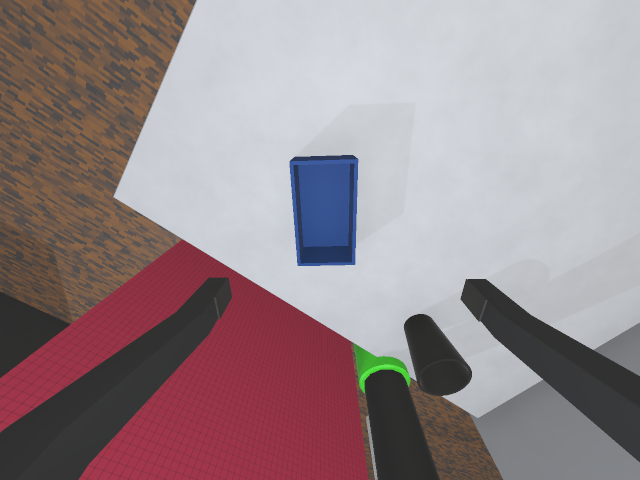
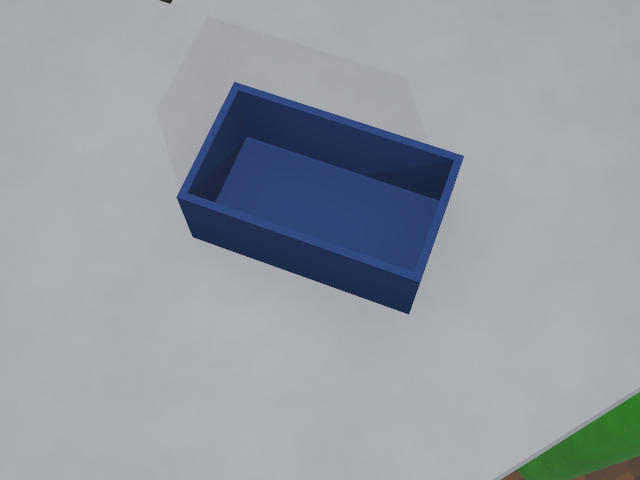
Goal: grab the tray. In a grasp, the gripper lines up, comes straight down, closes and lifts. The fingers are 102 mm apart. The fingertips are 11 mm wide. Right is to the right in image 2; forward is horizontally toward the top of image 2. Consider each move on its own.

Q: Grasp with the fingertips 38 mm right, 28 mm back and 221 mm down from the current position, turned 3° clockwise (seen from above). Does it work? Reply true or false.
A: true

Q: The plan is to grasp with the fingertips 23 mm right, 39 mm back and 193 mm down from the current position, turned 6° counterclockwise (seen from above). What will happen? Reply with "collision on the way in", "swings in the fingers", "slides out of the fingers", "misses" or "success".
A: collision on the way in

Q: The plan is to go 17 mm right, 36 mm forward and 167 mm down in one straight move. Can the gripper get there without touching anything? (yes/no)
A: yes

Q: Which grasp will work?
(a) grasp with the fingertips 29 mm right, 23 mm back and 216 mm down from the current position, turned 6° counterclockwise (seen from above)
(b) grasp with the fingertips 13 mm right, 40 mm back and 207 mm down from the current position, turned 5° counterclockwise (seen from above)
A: (a)

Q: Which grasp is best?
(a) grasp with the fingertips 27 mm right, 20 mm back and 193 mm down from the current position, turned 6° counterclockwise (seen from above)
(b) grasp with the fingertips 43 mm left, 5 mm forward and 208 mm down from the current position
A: (a)
